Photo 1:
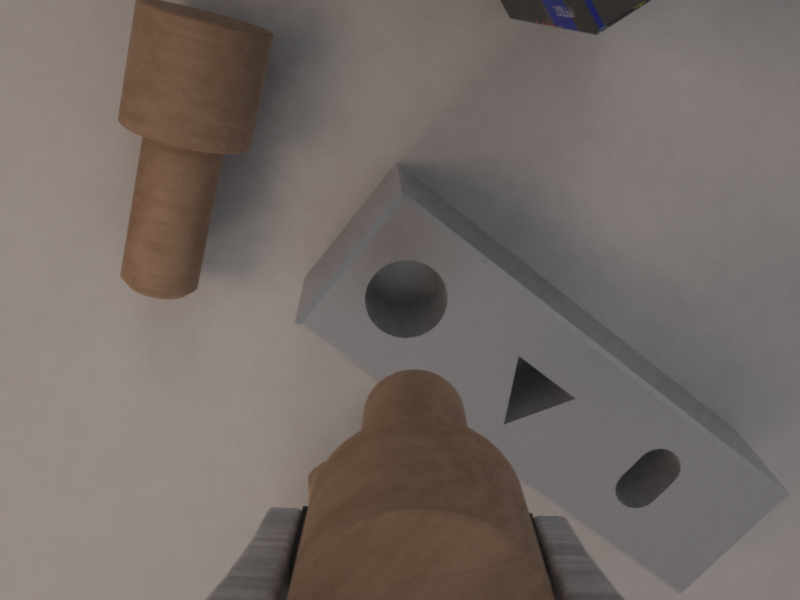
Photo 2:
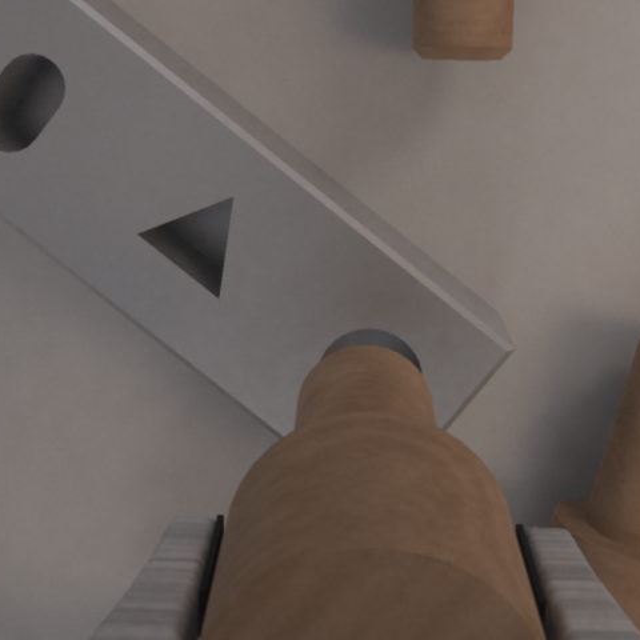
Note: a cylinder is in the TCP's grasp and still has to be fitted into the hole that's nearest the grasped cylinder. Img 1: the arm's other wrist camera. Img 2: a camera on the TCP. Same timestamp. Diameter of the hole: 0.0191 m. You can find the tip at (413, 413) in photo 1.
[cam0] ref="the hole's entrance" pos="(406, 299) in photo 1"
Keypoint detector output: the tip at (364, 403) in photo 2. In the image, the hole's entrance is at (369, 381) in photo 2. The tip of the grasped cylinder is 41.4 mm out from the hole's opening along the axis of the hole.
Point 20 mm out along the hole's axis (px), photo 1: (410, 332)
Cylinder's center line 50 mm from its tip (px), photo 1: (418, 557)
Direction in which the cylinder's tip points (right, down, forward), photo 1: [0.00, -0.24, 0.97]
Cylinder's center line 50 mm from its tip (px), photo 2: (370, 599)
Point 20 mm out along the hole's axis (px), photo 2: (366, 412)
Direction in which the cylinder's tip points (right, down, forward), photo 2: [0.00, -0.24, 0.97]
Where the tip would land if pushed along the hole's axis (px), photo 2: (371, 339)
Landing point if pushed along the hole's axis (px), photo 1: (404, 329)
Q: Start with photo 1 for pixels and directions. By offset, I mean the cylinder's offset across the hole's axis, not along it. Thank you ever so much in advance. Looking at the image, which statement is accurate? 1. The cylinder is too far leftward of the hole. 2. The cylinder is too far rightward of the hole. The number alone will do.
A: 1
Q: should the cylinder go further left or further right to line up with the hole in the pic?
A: further right
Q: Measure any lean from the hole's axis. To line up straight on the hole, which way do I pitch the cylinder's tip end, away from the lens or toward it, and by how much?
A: Toward the lens, 7°
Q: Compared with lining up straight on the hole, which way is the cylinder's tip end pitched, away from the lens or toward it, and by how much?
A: Away from the lens, 7°
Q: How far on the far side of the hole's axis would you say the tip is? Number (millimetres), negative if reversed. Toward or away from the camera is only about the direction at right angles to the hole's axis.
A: 7.4
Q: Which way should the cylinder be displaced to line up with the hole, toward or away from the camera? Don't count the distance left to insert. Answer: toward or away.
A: toward
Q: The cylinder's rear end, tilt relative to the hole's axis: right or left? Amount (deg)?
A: Left, 2°
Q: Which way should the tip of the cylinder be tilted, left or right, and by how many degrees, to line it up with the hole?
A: Left, 2 degrees
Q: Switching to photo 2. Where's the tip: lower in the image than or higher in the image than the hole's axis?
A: Higher
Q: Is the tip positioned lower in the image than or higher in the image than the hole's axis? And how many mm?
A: Higher, 7.5 mm
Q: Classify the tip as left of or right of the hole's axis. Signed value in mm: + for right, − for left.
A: 0.3
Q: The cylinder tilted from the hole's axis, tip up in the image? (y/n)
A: Yes
